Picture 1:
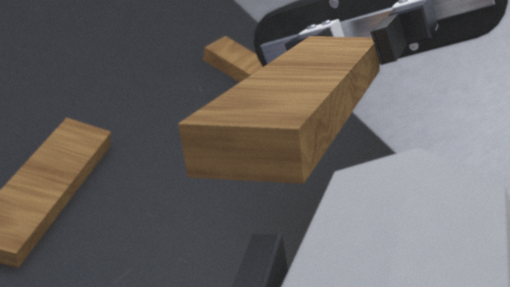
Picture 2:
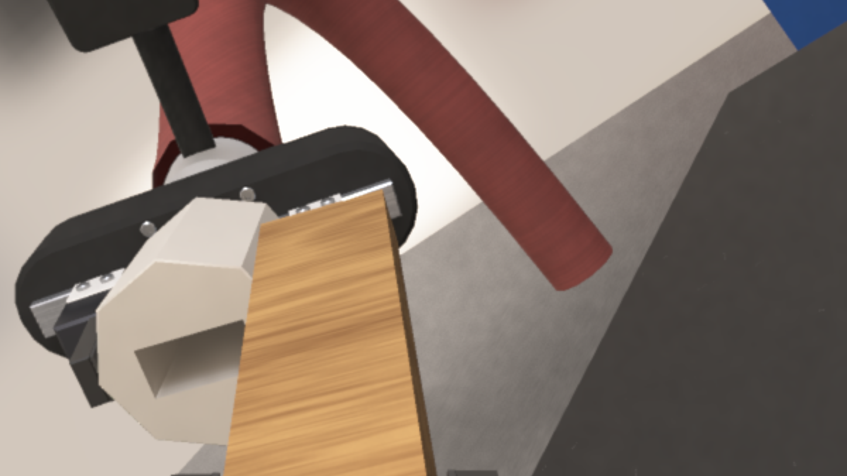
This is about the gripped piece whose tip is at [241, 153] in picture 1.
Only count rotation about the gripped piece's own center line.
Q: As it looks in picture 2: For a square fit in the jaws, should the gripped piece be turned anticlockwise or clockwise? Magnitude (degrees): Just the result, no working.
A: Clockwise, 16°
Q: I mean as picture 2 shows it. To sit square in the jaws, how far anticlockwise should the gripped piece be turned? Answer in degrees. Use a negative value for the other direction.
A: -16
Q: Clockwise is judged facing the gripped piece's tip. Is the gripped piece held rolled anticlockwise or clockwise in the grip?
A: Clockwise
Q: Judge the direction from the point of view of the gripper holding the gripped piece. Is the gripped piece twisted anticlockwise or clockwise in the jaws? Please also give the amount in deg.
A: Anticlockwise, 16°
